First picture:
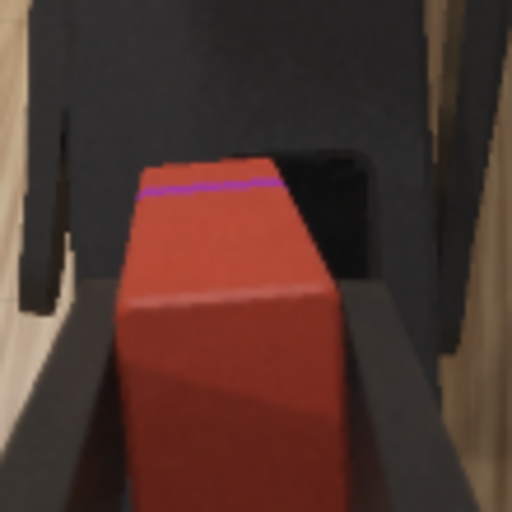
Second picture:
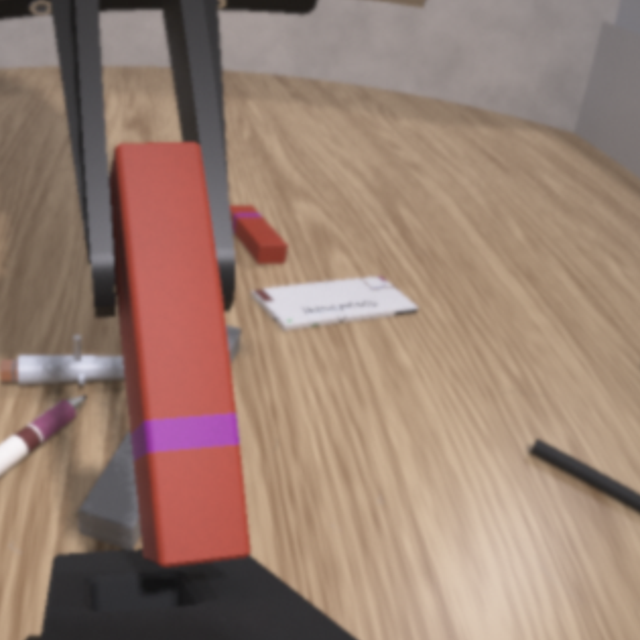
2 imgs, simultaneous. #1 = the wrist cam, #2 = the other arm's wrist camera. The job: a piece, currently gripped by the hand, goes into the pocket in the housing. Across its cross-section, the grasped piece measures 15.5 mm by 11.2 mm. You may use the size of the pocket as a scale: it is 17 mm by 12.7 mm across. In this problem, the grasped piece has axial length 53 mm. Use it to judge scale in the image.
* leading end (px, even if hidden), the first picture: (214, 253)
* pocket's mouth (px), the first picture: (297, 259)
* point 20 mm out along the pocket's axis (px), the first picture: (303, 274)
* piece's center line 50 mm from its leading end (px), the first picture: (235, 424)
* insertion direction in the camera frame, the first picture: [0.06, 0.13, 0.99]
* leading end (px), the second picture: (193, 557)
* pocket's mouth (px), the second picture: (140, 589)
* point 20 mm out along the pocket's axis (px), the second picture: (132, 431)
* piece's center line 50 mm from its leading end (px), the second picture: (152, 188)
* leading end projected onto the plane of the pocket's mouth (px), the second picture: (194, 587)
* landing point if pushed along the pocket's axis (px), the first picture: (216, 251)
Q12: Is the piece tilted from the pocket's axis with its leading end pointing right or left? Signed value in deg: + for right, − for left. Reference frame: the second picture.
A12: 4
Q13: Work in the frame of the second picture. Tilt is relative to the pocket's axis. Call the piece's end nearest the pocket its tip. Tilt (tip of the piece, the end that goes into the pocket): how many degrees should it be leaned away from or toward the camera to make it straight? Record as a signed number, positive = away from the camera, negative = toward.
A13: 7°
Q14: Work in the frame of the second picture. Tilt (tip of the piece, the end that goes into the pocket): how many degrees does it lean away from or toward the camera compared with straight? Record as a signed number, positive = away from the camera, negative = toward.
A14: -7°
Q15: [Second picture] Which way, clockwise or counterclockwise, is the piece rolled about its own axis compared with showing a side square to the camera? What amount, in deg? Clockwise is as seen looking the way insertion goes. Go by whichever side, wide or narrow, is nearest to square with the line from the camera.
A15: counterclockwise, 11°
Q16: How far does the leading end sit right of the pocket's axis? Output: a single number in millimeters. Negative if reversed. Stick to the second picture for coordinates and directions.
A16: 7.0
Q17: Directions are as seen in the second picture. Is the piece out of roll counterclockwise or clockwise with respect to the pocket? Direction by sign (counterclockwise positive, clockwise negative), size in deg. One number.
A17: 2
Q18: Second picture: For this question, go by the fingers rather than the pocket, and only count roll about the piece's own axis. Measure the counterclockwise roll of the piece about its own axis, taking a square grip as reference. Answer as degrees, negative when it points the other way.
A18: 5
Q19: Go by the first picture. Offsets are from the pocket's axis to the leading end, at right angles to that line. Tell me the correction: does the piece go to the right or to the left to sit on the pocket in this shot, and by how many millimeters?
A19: To the right, 7.0 millimeters
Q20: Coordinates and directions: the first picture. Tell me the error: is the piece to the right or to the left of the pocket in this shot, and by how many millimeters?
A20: To the left, 7.0 millimeters
